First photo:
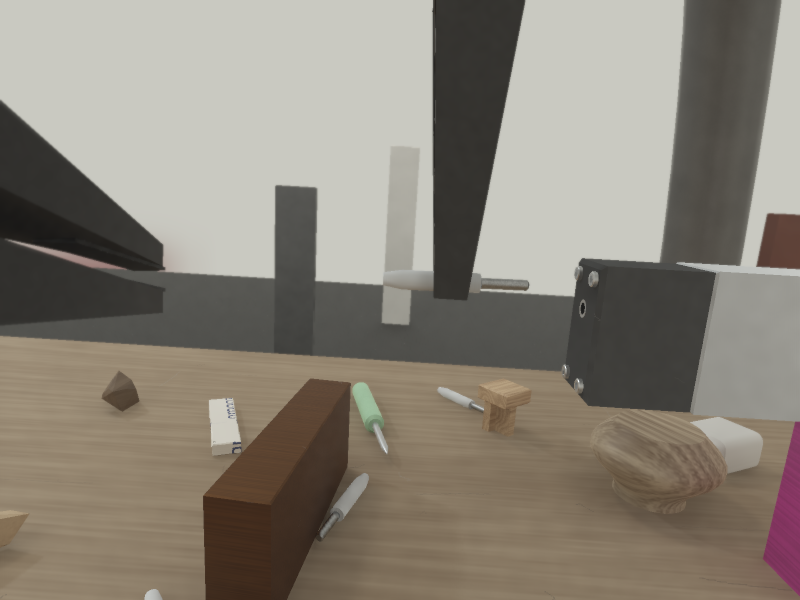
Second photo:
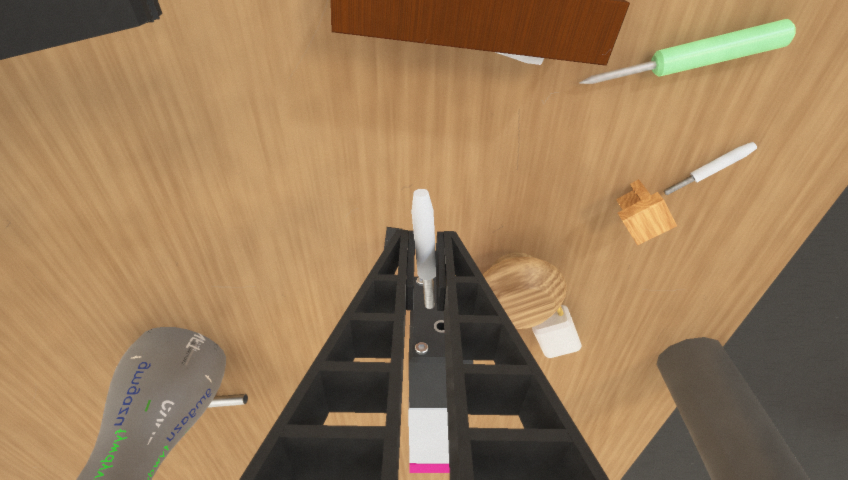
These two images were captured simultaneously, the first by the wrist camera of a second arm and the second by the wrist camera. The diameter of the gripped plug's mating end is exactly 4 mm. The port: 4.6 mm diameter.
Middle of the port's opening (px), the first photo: (582, 308)
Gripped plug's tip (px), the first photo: (528, 285)
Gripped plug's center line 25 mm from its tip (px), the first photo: (460, 282)
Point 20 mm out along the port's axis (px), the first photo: (529, 305)
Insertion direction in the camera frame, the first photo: [1.00, 0.06, -0.02]
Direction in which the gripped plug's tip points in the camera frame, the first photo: [1.00, 0.04, 0.05]
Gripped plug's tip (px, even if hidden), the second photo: (429, 306)
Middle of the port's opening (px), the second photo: (441, 326)
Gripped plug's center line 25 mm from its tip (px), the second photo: (426, 259)
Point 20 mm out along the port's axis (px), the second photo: (443, 295)
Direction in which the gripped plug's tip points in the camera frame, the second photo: [0.06, 0.77, 0.64]
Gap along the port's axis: 23 mm
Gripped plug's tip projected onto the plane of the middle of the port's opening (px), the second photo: (428, 341)
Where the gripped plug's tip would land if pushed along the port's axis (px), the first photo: (591, 289)
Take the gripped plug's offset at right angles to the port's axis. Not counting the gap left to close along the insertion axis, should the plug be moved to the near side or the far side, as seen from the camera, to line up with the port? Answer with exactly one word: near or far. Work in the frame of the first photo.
far
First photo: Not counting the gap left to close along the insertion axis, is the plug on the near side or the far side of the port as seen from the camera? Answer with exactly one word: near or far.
near
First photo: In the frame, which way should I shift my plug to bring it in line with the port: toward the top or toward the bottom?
bottom
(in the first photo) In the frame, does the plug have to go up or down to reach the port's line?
It has to go down in the frame.
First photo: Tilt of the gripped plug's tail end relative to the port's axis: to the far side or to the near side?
Near side
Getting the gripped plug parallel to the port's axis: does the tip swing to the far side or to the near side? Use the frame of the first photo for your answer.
Near side
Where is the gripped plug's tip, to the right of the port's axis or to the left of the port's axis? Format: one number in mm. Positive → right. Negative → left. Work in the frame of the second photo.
-5
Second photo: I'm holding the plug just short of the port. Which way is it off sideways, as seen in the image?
Left.
